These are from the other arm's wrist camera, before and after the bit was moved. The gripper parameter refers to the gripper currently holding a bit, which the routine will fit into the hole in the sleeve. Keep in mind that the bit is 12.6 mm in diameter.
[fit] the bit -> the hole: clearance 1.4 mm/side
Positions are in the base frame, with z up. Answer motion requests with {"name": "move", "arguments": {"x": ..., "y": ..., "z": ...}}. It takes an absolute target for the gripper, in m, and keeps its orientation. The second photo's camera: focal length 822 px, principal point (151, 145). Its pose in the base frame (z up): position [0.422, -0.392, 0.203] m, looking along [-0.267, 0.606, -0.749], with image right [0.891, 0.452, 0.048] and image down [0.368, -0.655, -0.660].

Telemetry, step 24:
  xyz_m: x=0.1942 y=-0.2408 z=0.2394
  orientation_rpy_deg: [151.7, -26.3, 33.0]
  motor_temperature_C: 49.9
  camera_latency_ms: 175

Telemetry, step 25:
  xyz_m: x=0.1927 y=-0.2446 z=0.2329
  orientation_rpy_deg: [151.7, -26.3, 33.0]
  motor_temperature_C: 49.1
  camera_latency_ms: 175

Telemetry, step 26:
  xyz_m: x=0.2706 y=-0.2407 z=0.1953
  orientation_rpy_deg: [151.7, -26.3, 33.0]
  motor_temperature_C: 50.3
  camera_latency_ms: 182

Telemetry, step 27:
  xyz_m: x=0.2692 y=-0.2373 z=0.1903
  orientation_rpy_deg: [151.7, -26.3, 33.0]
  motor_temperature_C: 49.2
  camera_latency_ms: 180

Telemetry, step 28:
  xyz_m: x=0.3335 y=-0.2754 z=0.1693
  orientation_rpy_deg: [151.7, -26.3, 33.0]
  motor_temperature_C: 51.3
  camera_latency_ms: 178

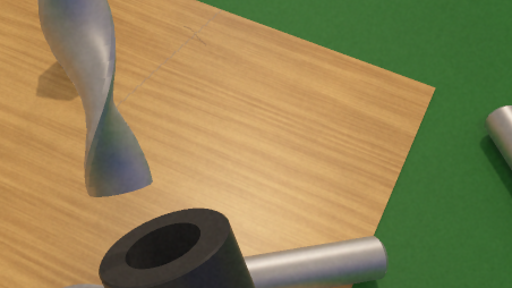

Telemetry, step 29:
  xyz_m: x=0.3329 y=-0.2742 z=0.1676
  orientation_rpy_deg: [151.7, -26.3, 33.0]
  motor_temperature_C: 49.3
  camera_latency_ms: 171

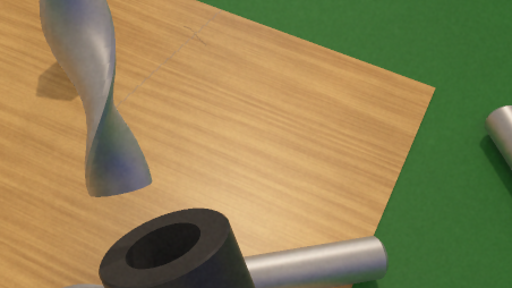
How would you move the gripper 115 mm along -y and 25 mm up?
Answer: {"name": "move", "arguments": {"x": 0.3329, "y": -0.3892, "z": 0.1926}}
